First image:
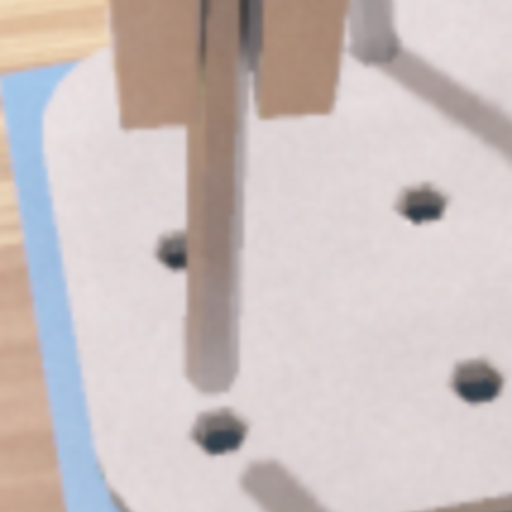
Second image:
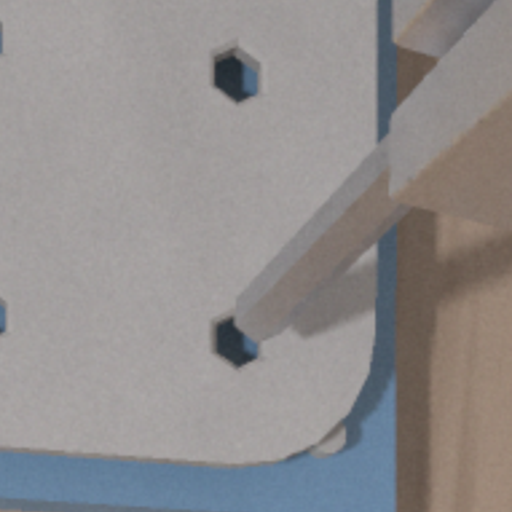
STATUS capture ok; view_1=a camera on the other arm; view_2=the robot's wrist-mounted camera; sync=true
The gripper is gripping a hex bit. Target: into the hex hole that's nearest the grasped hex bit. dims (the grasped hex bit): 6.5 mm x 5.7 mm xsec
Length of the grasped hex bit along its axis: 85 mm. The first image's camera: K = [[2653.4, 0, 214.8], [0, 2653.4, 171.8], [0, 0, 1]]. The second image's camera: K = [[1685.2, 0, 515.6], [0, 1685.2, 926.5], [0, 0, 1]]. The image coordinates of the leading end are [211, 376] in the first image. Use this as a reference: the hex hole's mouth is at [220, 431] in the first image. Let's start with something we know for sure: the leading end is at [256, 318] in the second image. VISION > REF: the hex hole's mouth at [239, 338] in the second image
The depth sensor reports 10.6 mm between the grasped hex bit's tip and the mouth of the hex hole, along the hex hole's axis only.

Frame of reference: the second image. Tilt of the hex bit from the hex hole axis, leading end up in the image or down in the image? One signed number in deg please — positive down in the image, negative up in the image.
5
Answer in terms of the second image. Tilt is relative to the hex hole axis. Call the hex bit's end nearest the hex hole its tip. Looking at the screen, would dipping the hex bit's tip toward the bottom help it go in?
No
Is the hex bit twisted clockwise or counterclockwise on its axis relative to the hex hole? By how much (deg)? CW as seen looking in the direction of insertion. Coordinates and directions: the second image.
clockwise, 3 deg
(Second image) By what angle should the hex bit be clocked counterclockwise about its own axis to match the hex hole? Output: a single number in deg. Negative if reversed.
3
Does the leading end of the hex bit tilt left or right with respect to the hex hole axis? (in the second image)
left
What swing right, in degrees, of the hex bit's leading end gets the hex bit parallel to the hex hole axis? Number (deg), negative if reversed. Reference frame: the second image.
7
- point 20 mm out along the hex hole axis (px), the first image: [203, 325]
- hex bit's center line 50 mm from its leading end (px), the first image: [217, 115]
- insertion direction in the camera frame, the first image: [0.10, 0.70, 0.71]
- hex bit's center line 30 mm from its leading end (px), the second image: [348, 224]
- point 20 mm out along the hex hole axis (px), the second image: [272, 297]
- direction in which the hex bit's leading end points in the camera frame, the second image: [-0.46, 0.01, 0.89]
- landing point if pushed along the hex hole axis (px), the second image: [239, 338]
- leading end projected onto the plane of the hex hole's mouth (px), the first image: [220, 431]
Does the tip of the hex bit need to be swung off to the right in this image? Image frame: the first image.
Yes.
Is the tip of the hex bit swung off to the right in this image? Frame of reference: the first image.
No.
